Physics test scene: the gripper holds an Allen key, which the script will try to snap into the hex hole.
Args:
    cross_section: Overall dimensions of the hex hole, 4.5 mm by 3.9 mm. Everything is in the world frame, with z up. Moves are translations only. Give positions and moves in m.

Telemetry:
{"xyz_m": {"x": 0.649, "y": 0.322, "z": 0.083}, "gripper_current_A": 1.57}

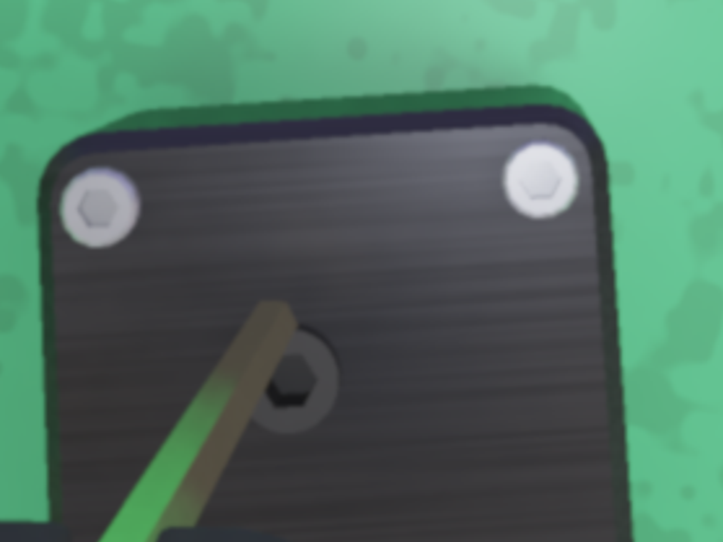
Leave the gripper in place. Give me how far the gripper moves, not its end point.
{"x": 0.000, "y": 0.000, "z": 0.000}
